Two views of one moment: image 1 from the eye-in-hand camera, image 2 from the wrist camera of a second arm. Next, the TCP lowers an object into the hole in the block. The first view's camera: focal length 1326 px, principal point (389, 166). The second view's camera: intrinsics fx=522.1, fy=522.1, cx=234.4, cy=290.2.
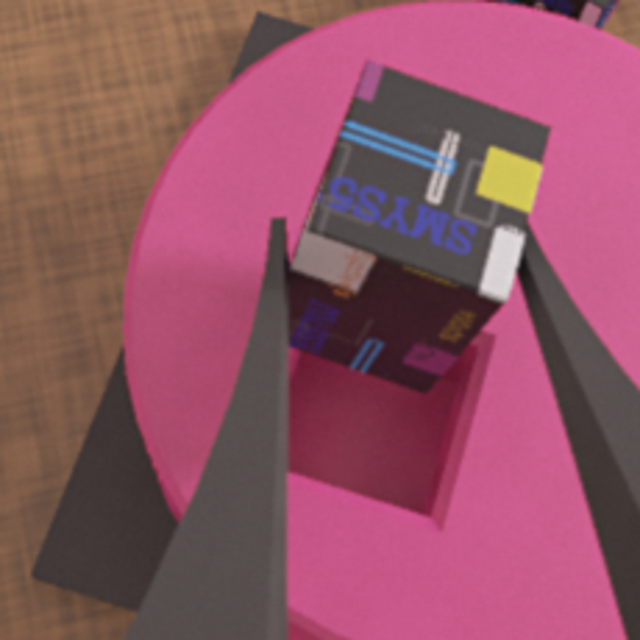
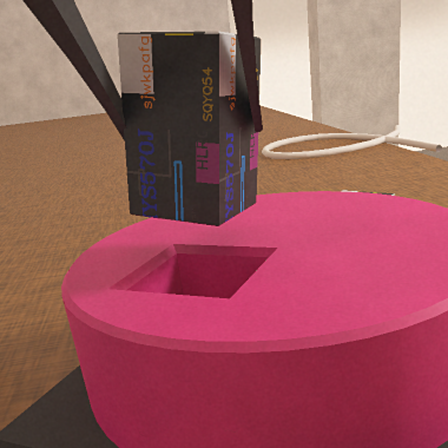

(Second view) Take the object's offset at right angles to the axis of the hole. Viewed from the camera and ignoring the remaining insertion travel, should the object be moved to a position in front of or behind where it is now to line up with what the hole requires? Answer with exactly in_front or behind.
in_front

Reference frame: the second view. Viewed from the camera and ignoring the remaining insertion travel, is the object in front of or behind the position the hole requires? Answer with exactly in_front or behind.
behind

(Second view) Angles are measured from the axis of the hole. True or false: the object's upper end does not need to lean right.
true

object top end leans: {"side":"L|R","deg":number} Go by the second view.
{"side":"R","deg":7}

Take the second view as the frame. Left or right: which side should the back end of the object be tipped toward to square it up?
Left

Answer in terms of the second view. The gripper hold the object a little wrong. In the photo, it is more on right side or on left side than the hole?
Right side

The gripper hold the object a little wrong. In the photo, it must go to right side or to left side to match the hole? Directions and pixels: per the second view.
Left side
